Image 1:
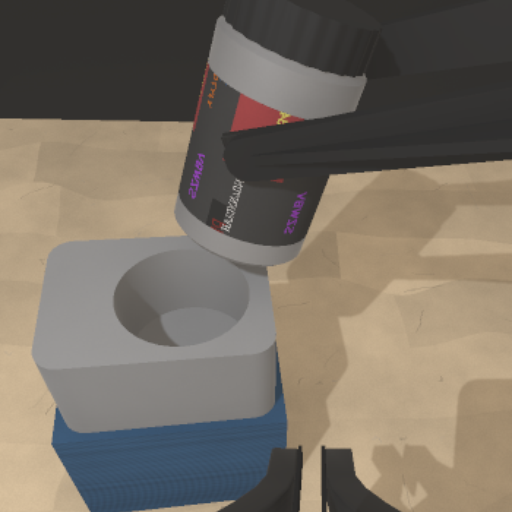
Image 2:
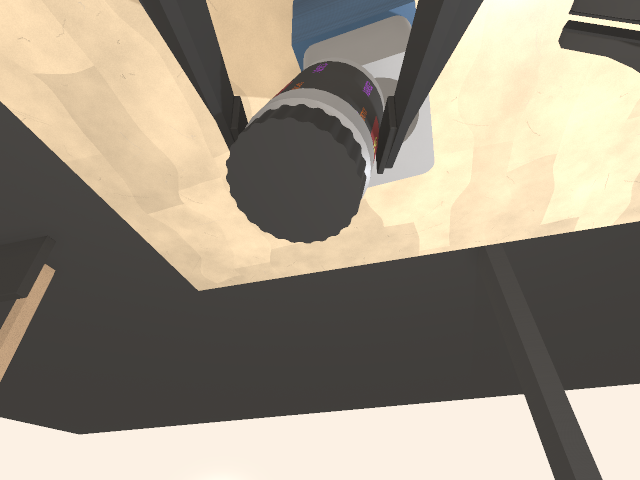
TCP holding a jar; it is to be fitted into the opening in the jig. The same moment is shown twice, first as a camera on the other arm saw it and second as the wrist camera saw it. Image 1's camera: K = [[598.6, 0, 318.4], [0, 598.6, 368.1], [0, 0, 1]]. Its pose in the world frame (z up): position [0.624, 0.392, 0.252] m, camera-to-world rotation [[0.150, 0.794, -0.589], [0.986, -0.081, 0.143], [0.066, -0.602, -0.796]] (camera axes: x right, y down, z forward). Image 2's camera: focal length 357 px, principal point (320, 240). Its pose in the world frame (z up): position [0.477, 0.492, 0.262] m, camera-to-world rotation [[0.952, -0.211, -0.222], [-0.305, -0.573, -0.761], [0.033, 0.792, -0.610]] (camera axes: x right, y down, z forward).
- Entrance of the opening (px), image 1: (182, 294)
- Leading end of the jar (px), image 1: (238, 231)
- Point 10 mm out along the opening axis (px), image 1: (179, 273)
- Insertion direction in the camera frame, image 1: [-0.07, 0.60, 0.80]
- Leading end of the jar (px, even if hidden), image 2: (336, 109)
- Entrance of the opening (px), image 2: (374, 120)
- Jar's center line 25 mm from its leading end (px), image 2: (325, 129)
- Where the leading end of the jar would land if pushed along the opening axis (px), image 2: (334, 94)
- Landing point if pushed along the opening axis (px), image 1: (239, 260)
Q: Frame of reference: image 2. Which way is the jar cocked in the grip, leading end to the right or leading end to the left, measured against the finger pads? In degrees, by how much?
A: 12.4° right
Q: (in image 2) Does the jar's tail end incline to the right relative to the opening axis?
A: No
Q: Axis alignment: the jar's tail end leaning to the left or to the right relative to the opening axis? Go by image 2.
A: Left
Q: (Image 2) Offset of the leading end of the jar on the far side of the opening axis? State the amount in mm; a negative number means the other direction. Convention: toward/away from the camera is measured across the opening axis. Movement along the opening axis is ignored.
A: -19
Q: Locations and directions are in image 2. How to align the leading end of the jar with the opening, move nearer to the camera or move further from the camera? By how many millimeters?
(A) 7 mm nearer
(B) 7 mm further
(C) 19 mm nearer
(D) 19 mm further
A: D
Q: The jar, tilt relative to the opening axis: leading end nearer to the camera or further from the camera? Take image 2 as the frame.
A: Further
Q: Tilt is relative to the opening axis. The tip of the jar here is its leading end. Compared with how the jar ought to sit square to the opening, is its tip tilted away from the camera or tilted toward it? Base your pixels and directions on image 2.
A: Away from the camera
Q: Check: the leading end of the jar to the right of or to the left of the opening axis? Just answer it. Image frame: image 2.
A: Left
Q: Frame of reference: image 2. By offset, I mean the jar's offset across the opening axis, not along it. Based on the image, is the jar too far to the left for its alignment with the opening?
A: Yes
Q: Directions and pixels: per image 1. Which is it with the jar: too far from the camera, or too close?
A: Too far from the camera, 15 mm.
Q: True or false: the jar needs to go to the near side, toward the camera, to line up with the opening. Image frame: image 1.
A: True
